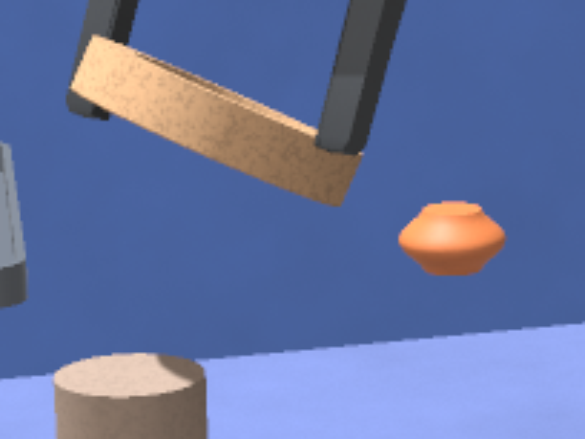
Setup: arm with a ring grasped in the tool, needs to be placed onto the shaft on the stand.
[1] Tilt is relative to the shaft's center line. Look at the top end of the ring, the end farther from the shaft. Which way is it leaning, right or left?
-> Right
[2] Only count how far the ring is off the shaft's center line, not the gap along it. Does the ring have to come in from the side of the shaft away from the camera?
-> Yes
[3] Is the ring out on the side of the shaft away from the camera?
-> Yes
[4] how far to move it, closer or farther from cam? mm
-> closer, 13.8 mm
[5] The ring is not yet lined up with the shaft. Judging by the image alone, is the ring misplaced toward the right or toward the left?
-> Toward the right
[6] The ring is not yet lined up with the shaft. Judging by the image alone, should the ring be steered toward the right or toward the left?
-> Toward the left
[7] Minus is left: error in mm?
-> 13.7 mm
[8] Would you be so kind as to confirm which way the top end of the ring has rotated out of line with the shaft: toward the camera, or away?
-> Away
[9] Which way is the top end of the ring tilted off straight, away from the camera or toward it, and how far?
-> Away from the camera, 8 degrees
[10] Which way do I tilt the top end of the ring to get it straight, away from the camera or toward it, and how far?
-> Toward the camera, 8 degrees
